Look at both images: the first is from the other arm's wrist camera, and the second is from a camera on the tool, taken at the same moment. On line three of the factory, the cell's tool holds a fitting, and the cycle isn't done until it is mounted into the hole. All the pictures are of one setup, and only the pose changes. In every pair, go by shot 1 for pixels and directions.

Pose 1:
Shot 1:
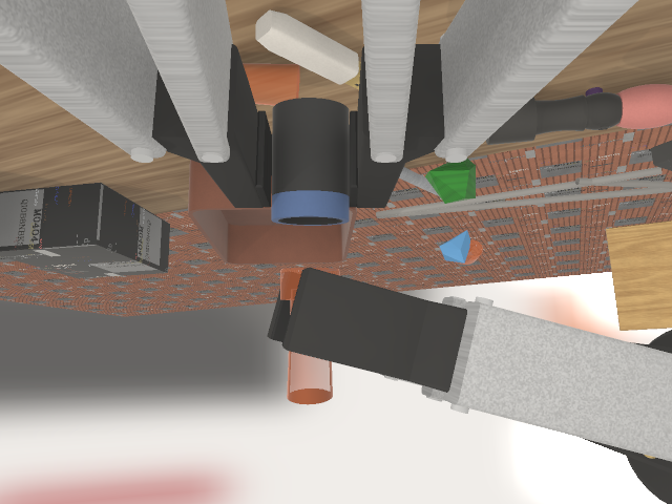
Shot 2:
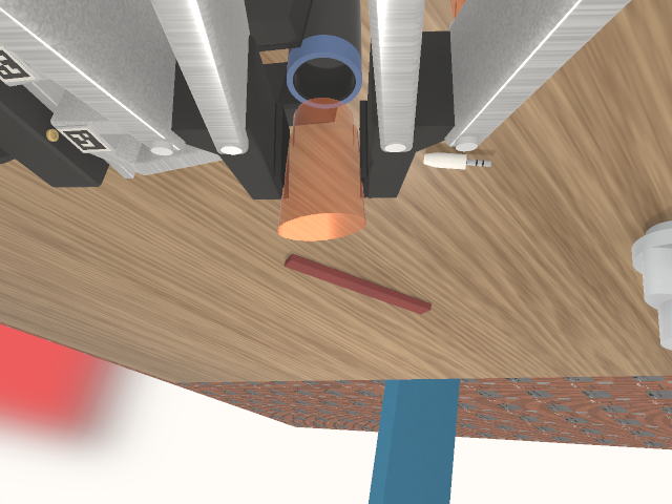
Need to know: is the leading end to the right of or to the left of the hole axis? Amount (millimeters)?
0.0 mm
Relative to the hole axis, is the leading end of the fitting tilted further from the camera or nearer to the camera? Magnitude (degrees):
0°
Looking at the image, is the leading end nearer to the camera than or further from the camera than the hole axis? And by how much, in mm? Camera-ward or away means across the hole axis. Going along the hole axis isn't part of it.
further, 0.1 mm

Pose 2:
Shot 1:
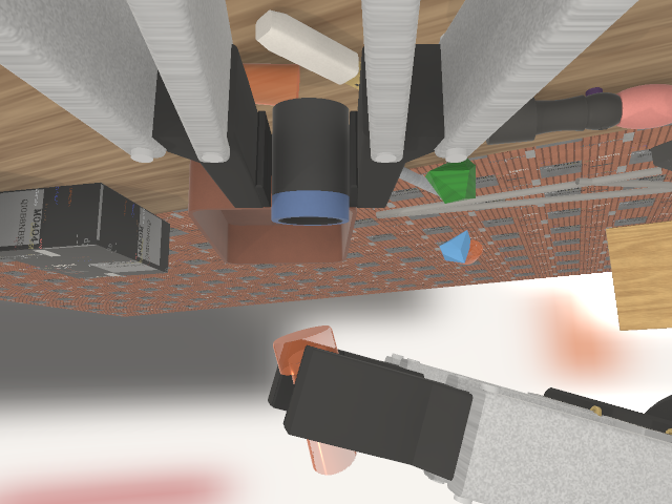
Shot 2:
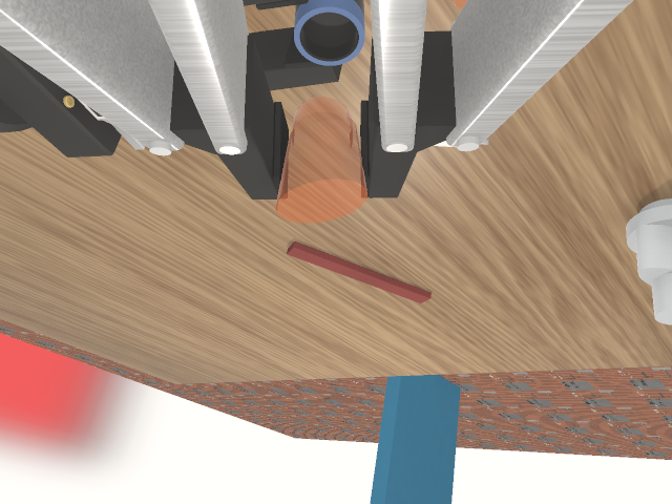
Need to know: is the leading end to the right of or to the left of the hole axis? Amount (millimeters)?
left, 2.5 mm
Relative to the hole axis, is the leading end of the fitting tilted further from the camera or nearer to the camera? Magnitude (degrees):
nearer, 4°
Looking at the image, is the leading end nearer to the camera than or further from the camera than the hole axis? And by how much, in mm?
nearer, 2.2 mm

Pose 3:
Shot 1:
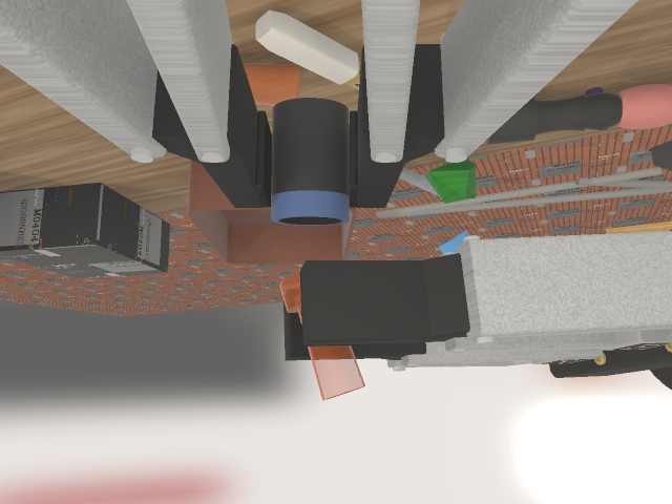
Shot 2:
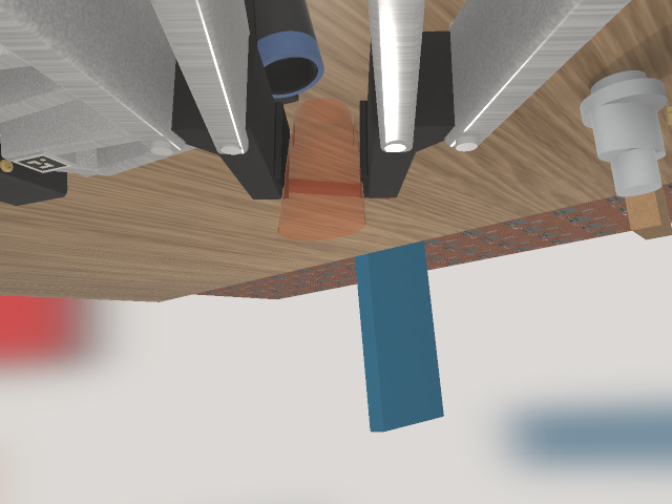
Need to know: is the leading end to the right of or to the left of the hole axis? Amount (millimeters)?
left, 1.2 mm
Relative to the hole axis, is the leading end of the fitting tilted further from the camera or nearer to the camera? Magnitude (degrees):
further, 11°
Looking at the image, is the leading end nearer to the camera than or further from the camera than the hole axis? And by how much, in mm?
further, 7.3 mm

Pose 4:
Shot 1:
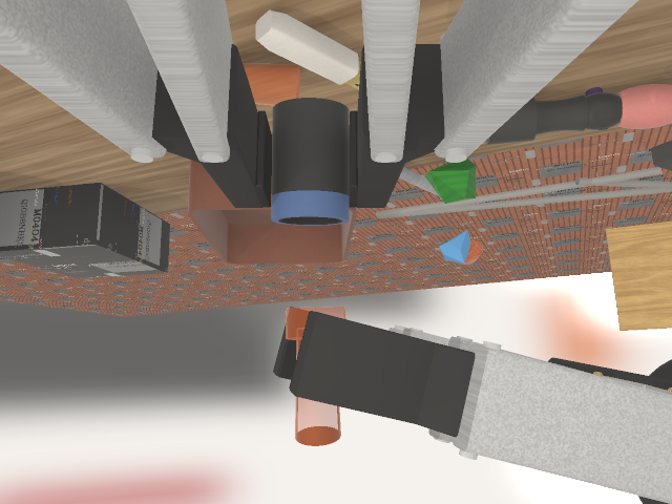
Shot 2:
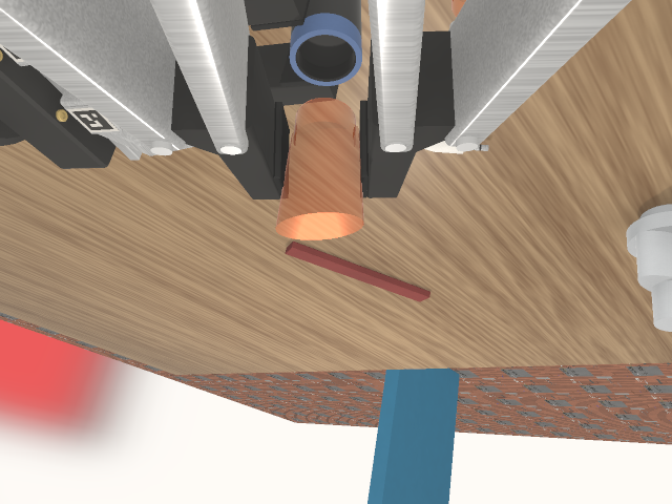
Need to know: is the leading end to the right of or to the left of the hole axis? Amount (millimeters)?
right, 1.6 mm
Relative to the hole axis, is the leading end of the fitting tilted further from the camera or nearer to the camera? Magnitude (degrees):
further, 2°
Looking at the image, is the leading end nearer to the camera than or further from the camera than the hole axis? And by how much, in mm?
further, 0.8 mm
